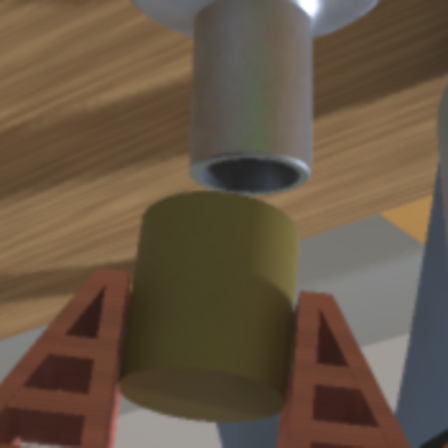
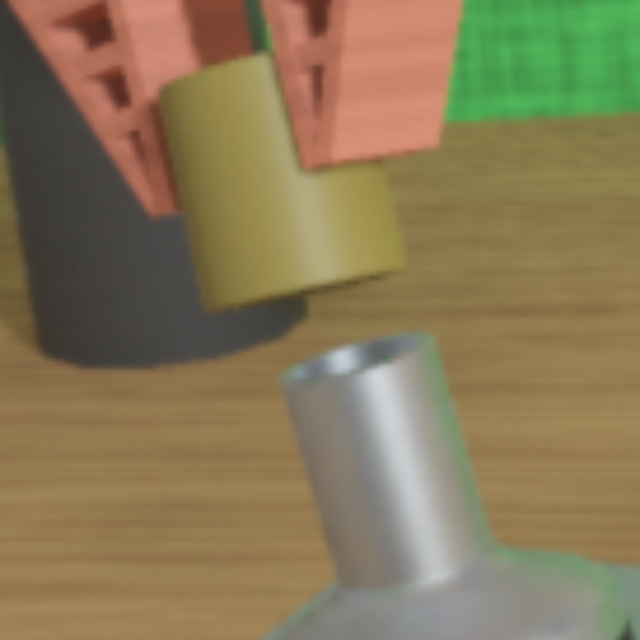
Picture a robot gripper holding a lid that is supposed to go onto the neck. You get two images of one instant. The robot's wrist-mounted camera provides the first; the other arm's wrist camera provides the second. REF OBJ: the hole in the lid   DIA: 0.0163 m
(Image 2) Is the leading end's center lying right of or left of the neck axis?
left

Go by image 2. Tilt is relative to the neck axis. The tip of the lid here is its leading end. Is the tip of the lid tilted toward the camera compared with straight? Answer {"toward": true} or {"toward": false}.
{"toward": true}

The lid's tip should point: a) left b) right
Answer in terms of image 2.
b
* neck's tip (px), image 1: [249, 176]
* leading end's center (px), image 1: [220, 229]
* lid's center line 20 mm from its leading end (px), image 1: [202, 389]
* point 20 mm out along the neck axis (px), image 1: [246, 341]
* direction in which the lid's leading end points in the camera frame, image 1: [0.11, -0.93, 0.34]
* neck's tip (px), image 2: [355, 356]
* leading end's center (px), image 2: [307, 292]
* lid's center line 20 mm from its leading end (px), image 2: [259, 77]
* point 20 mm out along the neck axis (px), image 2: [292, 143]
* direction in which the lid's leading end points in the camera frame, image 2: [0.21, 0.97, -0.11]
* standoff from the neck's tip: 6.5 mm
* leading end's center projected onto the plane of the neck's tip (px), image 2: [327, 360]
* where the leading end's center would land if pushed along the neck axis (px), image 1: [221, 176]

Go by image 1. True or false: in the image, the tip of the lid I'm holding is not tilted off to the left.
True

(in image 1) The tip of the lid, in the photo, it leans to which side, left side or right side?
right
